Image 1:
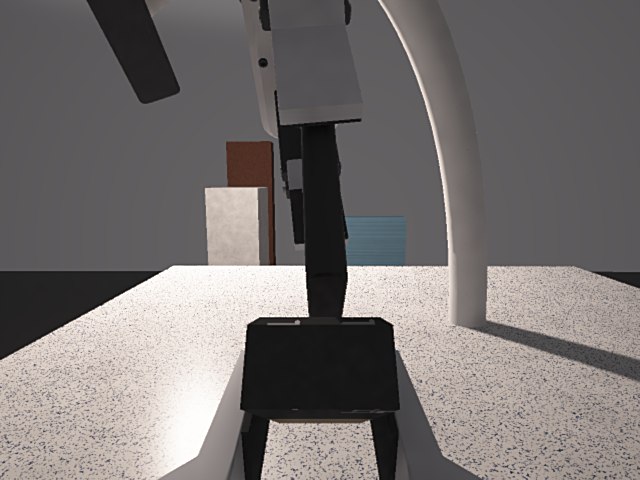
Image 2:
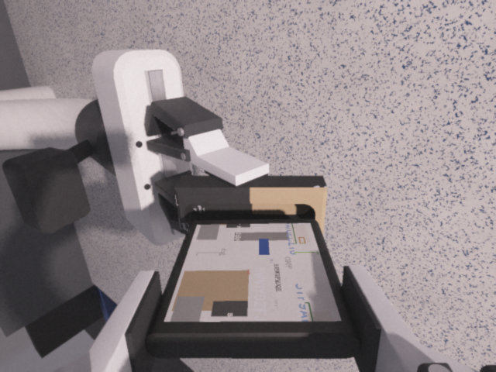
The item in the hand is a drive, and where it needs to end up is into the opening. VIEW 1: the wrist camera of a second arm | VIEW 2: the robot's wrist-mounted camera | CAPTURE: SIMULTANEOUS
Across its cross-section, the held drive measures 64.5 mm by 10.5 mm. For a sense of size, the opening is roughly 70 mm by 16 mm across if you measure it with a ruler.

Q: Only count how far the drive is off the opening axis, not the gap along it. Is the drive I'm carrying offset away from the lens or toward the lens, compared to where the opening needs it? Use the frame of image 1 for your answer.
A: It's offset away from the lens.

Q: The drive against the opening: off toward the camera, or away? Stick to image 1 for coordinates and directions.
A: away

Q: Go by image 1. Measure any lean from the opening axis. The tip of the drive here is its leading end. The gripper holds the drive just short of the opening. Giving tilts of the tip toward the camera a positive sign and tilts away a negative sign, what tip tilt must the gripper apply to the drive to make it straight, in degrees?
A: -2°

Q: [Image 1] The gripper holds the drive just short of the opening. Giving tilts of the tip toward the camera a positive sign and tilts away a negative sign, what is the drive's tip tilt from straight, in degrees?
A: +2°

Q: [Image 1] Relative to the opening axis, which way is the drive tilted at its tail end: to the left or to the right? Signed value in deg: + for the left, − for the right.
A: 3
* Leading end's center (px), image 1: (325, 317)
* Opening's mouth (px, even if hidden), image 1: (325, 351)
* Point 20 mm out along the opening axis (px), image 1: (325, 285)
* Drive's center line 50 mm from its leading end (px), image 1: (318, 185)
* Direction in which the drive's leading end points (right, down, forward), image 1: [0.05, 0.88, -0.48]
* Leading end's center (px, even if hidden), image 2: (253, 228)
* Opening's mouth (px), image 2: (248, 216)
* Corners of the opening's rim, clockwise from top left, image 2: (182, 203), (316, 203), (314, 229), (186, 228)
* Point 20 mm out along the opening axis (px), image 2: (246, 238)
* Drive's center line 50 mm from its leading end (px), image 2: (252, 301)
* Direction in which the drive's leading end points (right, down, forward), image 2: [0.02, -0.39, 0.92]
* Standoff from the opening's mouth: 11 mm
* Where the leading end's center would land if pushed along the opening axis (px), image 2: (254, 216)
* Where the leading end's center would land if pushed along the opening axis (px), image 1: (325, 353)

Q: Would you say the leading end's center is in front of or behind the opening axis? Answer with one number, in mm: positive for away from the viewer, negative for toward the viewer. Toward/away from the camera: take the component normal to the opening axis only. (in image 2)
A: 0

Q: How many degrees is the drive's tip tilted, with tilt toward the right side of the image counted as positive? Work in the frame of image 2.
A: -2°

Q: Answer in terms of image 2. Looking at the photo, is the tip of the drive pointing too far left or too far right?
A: It's pointing too far left.

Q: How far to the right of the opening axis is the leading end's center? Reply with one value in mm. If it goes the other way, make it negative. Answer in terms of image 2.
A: 3

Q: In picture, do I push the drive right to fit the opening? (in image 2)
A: No
